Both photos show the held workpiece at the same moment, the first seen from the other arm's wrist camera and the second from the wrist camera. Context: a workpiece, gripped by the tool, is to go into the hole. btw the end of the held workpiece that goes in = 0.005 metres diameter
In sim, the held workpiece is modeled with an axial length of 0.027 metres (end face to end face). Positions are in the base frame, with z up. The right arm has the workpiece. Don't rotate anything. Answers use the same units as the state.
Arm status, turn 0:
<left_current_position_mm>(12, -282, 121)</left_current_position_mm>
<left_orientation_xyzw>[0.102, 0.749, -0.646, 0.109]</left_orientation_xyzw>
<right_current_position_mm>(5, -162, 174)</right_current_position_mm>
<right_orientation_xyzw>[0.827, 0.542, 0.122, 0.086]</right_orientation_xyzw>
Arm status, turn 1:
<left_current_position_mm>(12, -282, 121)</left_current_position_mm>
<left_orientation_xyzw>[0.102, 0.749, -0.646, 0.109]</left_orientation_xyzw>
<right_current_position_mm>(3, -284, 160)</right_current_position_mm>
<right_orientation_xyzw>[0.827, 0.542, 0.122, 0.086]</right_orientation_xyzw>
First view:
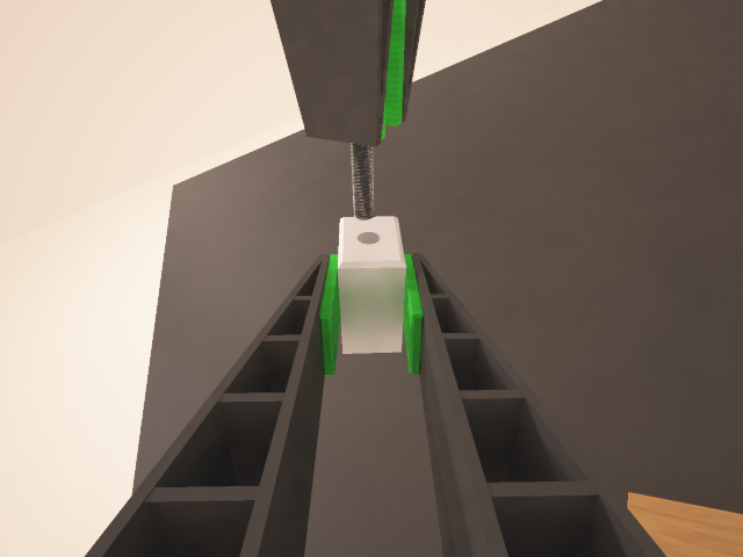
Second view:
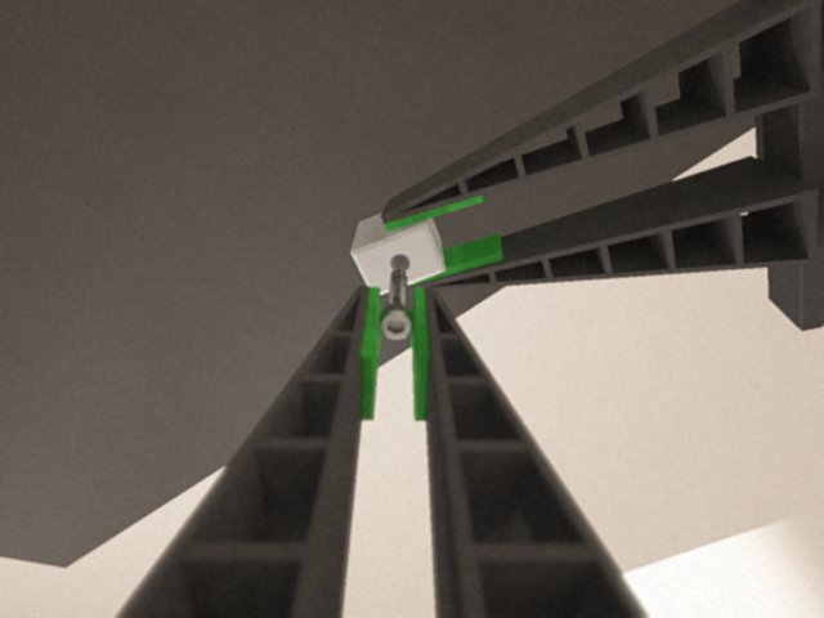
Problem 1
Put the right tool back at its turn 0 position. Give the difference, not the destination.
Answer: (2, 122, 14)
